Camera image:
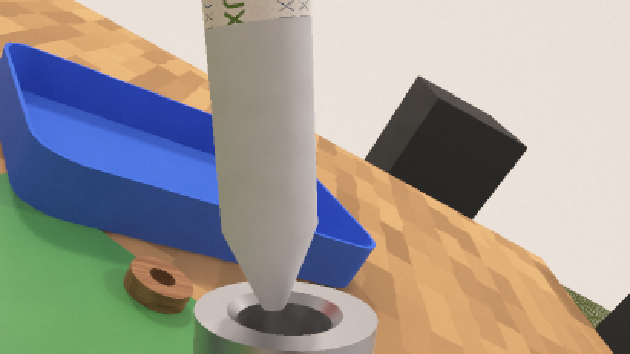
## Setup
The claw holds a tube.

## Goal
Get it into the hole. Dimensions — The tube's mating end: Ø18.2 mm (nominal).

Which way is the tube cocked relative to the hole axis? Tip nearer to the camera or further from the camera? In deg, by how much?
1° nearer
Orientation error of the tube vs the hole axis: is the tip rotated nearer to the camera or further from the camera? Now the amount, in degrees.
1° nearer
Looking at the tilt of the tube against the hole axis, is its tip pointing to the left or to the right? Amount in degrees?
7° right
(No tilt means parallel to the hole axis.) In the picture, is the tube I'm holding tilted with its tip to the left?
No
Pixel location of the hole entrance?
[284, 311]
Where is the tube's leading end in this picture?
[273, 306]
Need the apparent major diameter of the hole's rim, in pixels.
96
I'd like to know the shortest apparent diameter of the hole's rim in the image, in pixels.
36
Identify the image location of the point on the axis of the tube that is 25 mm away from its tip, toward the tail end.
[266, 181]
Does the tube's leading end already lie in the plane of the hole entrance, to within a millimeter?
Yes
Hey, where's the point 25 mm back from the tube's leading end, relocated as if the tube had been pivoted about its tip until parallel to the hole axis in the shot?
[282, 181]
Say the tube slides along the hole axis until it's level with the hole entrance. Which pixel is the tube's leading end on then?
[273, 308]
